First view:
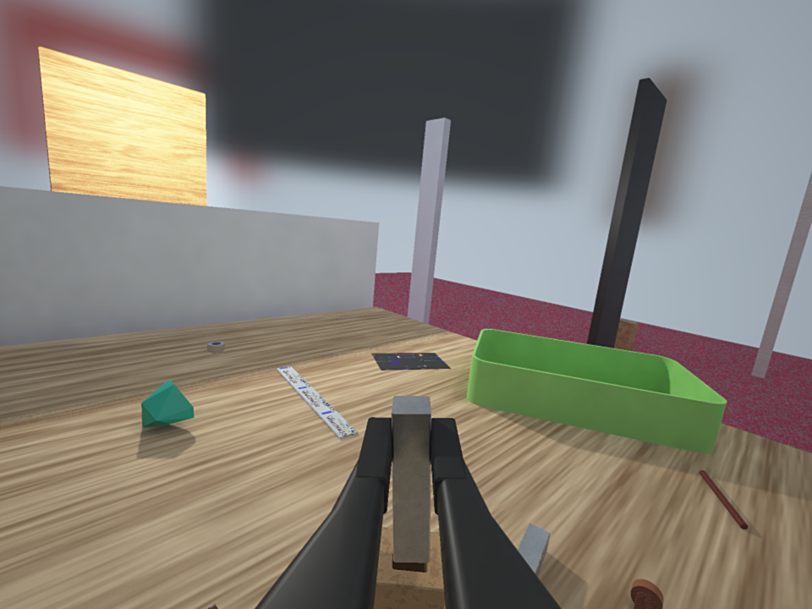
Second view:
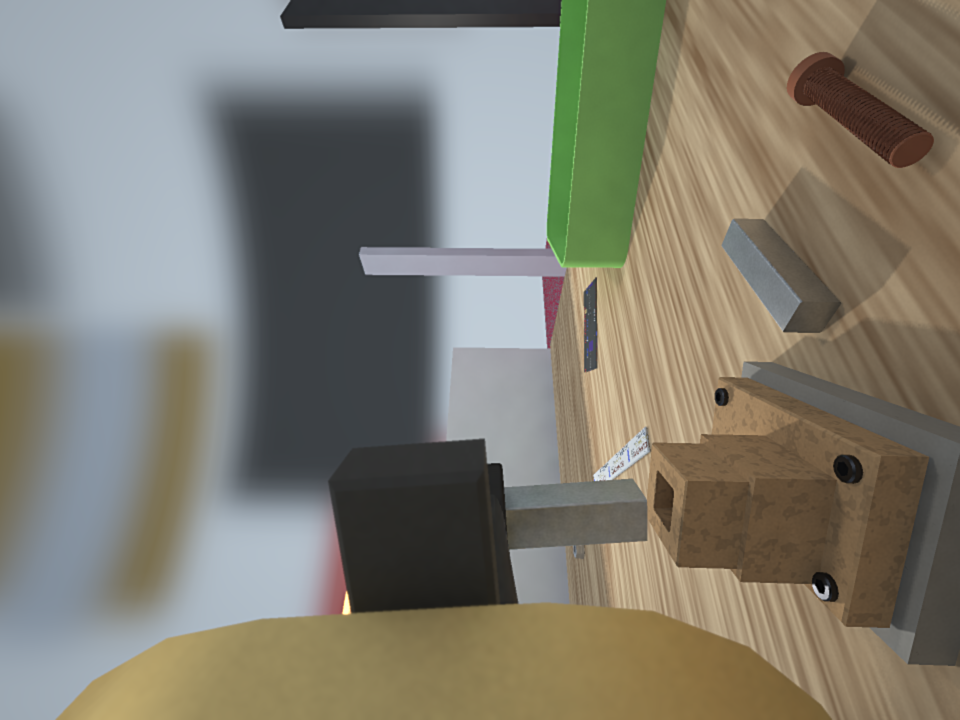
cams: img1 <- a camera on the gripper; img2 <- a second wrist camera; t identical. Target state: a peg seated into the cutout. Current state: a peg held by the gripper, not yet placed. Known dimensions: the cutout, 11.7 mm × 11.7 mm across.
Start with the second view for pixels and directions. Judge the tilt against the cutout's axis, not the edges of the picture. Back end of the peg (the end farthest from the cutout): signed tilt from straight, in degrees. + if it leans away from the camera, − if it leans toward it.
3°

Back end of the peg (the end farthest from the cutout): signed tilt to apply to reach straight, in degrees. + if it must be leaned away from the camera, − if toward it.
-3°

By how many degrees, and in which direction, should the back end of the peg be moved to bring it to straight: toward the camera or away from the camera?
3°, toward the camera

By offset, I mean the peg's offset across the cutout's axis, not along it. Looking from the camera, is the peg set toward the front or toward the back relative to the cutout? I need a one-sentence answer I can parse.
It is set toward the front.

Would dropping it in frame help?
No

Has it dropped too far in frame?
Yes

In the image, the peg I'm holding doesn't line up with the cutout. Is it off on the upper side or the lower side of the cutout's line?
lower

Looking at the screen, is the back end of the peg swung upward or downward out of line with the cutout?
downward

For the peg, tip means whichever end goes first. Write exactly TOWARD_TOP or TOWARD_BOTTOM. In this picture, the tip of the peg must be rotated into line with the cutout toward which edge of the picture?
TOWARD_BOTTOM

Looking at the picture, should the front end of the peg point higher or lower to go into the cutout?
lower
